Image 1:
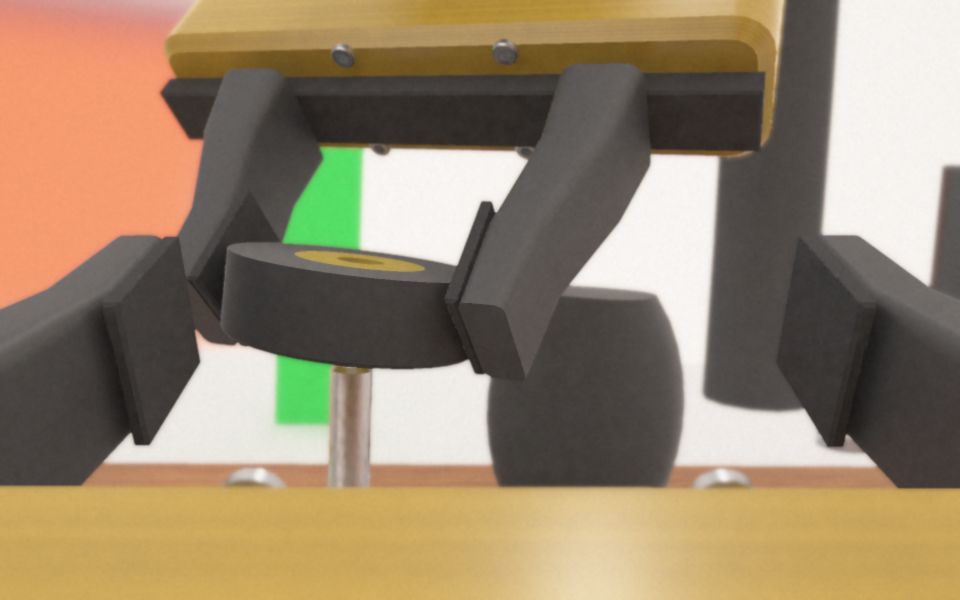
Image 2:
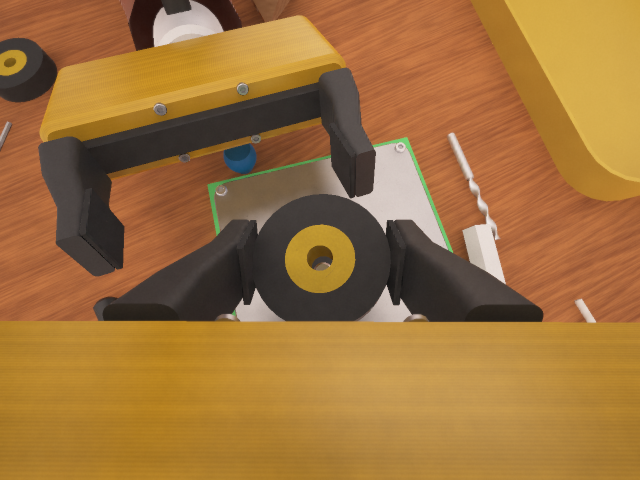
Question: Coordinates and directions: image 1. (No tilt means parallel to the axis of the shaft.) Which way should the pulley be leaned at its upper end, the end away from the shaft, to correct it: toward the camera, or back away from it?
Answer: Back away from it
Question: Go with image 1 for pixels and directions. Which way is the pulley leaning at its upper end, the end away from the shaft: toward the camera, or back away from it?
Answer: Toward the camera
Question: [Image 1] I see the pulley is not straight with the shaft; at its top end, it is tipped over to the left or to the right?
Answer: It is tipped to the right.
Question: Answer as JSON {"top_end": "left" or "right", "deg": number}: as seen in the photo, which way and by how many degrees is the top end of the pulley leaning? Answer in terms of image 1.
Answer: {"top_end": "right", "deg": 4.6}
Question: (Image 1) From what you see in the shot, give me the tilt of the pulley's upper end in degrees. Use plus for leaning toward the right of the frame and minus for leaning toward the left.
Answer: 4.6°
